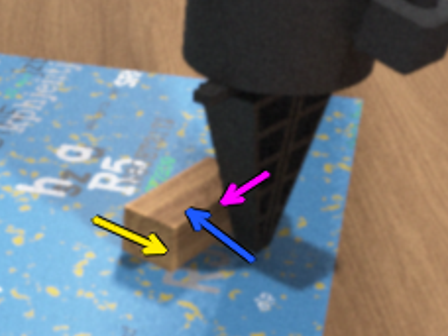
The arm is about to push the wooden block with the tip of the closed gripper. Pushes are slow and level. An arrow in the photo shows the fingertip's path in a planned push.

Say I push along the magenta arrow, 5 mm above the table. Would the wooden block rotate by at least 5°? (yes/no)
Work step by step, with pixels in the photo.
The push goes from (266, 174) to (224, 201).
In the photo, it goes mostly left.
The center of mass is at (190, 211). Projected to the push's height, it's at (189, 223).
The push's line passes through the center of mass.
Pushing left, through the center of mass, slides it with almost no turn.
Answer: no
